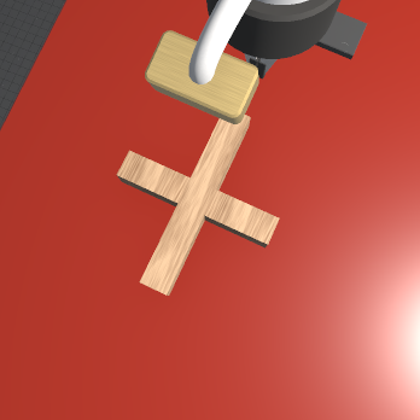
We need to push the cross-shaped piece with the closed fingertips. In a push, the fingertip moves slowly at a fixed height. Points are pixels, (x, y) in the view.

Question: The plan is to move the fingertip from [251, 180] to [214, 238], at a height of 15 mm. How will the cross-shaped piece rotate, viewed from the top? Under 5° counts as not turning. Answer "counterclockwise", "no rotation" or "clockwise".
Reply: clockwise
